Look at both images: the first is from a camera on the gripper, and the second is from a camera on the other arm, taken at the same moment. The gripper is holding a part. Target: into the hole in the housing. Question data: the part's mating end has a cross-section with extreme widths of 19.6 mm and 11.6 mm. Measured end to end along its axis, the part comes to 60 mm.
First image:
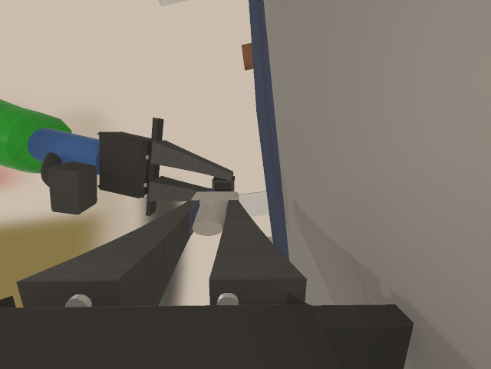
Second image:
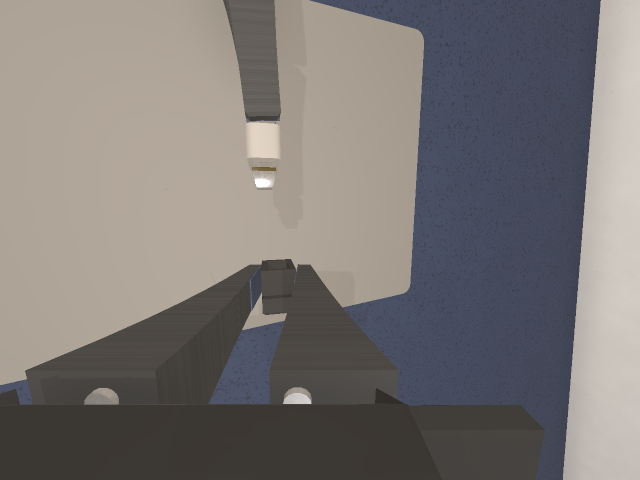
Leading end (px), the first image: (218, 195)
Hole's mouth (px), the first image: (223, 187)
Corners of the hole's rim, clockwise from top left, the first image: (214, 182), (231, 182), (231, 192), (214, 192)
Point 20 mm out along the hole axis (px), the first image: (221, 193)
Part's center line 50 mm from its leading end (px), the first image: (210, 220)
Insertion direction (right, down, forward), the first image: [0.00, -0.27, 0.96]
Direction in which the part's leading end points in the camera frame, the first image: [0.00, -0.27, 0.96]
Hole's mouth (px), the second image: (277, 264)
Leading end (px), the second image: (264, 188)
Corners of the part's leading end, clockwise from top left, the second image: (256, 187), (272, 187), (271, 189), (257, 189)
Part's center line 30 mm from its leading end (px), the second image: (262, 130)
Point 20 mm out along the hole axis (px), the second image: (276, 228)
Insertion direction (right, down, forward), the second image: [0.01, 0.99, 0.11]
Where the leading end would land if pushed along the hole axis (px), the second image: (267, 264)
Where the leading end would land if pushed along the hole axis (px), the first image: (223, 183)
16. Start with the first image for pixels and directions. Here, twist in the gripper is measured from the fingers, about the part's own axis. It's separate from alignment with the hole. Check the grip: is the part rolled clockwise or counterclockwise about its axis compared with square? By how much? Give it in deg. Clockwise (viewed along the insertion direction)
0.0°
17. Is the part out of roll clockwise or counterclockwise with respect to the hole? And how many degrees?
Counterclockwise, 1.0°
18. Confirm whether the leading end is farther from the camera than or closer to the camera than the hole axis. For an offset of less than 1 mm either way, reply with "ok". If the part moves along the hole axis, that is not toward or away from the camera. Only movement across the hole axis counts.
Closer
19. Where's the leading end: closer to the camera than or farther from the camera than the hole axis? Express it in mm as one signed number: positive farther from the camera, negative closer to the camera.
-5.3
